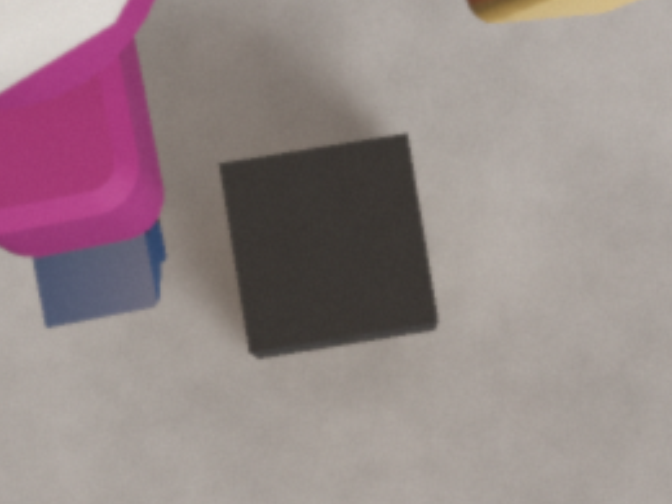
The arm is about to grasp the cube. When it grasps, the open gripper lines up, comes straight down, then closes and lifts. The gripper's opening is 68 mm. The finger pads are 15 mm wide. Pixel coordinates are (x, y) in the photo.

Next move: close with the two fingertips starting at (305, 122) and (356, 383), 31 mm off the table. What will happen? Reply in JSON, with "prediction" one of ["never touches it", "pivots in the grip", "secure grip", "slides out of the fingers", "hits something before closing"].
{"prediction": "secure grip"}
